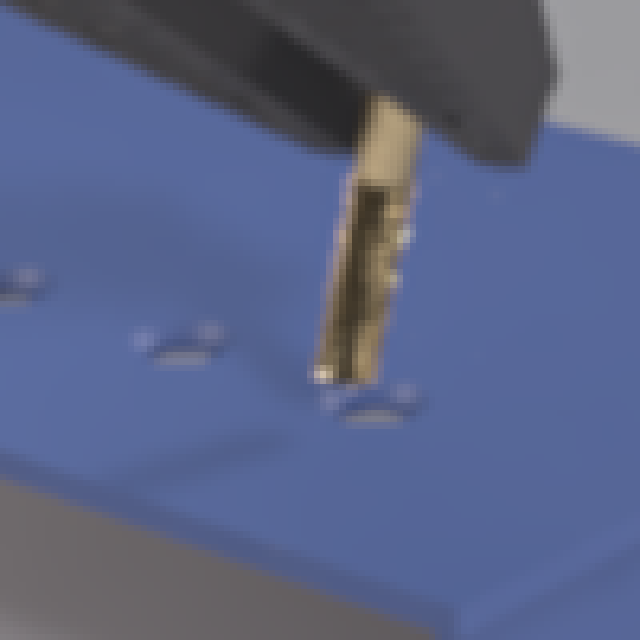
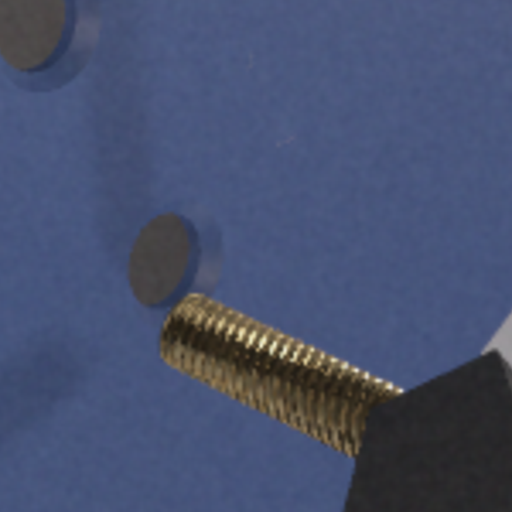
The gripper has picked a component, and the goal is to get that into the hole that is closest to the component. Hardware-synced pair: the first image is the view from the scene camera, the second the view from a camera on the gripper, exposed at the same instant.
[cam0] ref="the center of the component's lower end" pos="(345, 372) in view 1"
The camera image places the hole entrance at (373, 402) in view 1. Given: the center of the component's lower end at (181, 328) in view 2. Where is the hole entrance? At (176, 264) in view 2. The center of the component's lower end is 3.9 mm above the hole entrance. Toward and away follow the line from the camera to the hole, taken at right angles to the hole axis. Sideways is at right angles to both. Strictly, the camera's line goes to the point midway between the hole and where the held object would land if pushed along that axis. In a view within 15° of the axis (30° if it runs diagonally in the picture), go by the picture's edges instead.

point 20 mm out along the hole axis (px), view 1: (371, 157)
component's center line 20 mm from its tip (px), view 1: (390, 140)
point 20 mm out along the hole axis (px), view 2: (407, 335)
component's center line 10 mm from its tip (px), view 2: (307, 389)
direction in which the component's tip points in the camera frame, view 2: [-0.77, -0.24, 0.59]
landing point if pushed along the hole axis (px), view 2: (141, 314)
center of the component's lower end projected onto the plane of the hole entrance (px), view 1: (345, 420)
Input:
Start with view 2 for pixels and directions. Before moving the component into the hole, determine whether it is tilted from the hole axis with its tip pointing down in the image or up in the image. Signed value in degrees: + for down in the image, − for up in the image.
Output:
-6
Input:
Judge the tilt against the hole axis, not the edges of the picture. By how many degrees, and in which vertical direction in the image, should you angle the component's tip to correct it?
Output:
6° down
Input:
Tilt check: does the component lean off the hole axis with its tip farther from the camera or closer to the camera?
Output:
closer
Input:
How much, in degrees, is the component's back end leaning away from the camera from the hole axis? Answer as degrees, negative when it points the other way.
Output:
11
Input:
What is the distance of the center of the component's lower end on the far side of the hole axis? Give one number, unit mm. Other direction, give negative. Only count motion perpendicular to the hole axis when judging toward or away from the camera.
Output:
-1.6
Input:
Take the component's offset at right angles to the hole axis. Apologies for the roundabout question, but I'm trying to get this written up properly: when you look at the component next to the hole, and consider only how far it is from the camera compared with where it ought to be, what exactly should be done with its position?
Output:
Move it farther from the camera
